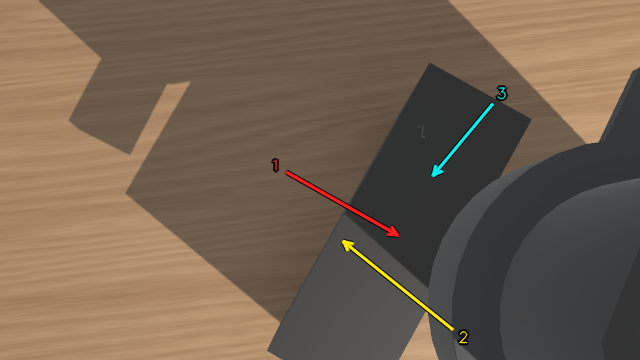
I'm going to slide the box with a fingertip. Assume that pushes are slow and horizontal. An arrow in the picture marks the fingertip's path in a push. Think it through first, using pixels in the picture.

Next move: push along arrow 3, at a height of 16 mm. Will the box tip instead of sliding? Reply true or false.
Center of mass: (388, 235)
Path: (492, 104) to (433, 174)
The push is 16 mm up, and the edge of the base is 60 mm past the center of mass.
Tipping takes table friction over about 3.8, and most tables have less.
Answer: false
